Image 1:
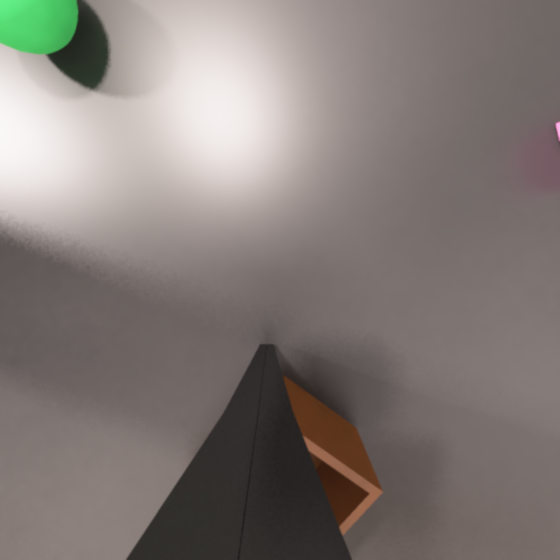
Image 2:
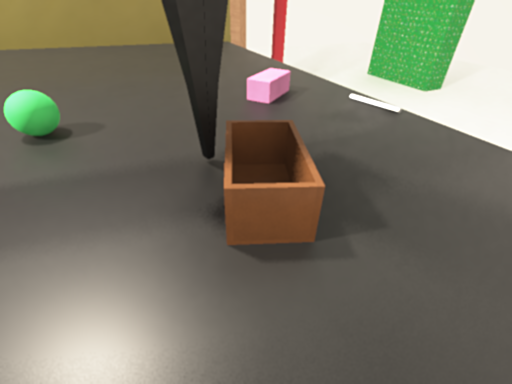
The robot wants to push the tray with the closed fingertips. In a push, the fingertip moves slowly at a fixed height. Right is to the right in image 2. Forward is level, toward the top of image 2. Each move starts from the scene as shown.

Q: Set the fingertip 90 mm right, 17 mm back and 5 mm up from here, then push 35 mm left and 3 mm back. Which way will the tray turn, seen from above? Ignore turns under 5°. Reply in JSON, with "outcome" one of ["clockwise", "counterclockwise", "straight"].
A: {"outcome": "counterclockwise"}

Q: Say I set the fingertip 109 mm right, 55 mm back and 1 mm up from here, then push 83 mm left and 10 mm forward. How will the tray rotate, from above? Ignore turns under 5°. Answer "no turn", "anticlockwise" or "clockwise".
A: anticlockwise

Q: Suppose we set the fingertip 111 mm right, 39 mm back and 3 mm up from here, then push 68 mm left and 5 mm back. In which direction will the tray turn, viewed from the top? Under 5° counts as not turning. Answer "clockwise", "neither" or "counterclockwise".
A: counterclockwise

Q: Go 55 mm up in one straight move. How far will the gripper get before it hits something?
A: All the way

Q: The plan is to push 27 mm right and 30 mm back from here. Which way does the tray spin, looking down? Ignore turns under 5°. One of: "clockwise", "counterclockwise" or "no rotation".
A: clockwise

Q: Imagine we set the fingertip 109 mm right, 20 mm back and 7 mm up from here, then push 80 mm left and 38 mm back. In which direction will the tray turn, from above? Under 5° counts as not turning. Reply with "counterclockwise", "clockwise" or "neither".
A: counterclockwise

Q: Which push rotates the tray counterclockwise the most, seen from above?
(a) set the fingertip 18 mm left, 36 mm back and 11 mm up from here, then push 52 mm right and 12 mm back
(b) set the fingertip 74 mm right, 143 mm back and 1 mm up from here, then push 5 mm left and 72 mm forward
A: (b)

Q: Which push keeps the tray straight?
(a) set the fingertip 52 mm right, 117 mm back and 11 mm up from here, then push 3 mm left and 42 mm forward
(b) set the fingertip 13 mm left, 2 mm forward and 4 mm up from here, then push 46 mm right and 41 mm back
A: (a)

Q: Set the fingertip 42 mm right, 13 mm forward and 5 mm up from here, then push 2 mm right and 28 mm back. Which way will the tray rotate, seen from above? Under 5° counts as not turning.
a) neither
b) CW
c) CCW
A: a

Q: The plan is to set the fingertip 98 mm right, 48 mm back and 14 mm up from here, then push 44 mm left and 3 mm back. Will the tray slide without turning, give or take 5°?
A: Yes

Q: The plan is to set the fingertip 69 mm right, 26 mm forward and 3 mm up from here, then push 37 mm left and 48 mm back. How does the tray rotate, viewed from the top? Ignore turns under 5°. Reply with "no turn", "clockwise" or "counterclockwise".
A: counterclockwise

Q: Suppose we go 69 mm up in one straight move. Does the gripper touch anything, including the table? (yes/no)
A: no

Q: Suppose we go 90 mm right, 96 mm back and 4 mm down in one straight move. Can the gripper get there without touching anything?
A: No
